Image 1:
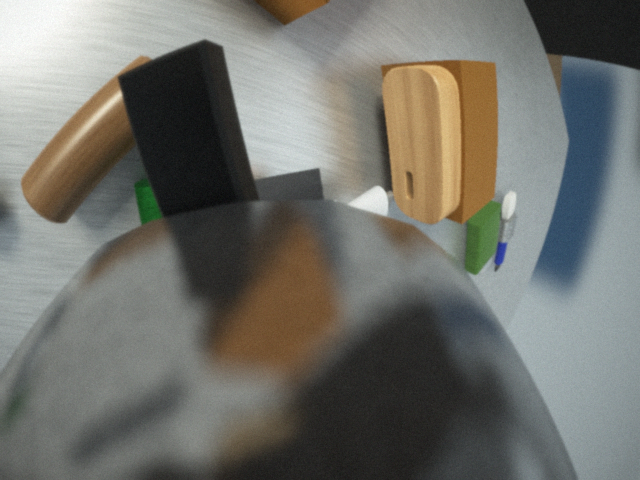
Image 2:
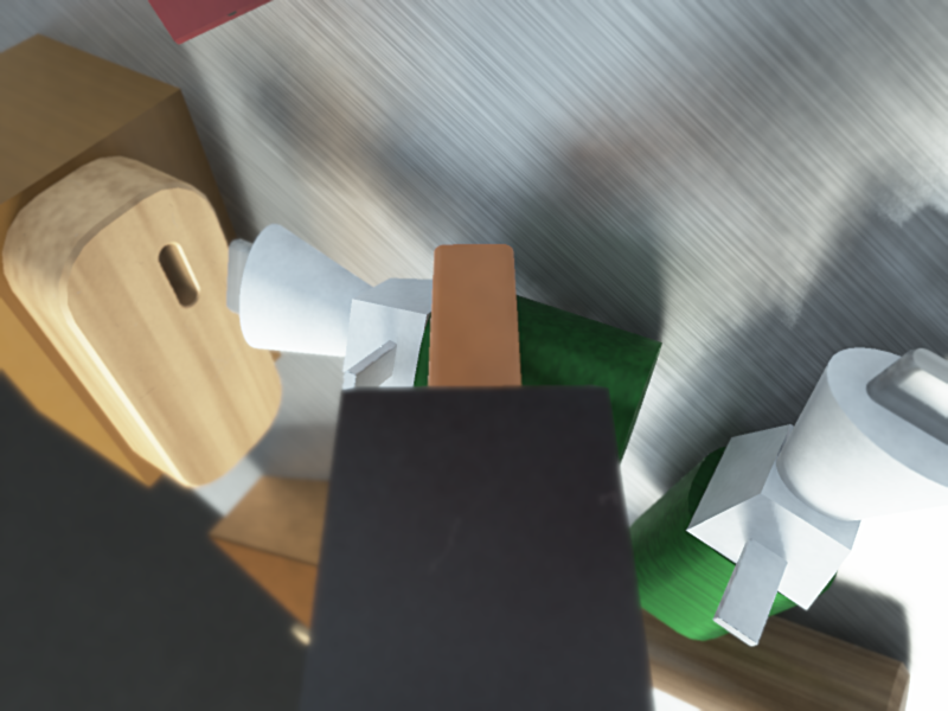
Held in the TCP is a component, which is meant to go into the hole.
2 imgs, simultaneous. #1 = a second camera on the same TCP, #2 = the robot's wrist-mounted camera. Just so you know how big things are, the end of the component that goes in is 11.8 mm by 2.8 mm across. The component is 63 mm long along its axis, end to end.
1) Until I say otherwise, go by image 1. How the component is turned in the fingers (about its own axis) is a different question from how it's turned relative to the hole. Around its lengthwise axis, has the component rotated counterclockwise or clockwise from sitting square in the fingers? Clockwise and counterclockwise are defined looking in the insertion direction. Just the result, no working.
Clockwise

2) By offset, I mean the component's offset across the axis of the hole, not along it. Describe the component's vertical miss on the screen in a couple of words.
Too far down

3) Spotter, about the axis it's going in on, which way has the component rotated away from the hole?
Clockwise

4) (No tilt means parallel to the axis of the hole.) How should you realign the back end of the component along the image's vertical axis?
Tilt it down

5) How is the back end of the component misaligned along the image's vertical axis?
Tilted up

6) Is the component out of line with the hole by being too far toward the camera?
No

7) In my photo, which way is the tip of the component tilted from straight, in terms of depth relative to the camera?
Toward the camera

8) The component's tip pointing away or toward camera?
toward
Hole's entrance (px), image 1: (409, 185)
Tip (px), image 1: (388, 201)
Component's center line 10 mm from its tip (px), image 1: (369, 208)
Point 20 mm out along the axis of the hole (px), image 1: (376, 202)
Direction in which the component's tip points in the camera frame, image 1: [0.89, -0.36, 0.30]
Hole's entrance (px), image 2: (180, 276)
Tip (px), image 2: (232, 275)
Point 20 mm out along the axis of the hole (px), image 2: (273, 325)
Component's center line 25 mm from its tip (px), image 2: (377, 327)
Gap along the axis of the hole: 10.9 mm
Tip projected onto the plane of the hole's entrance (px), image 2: (182, 249)
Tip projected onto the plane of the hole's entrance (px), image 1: (405, 192)
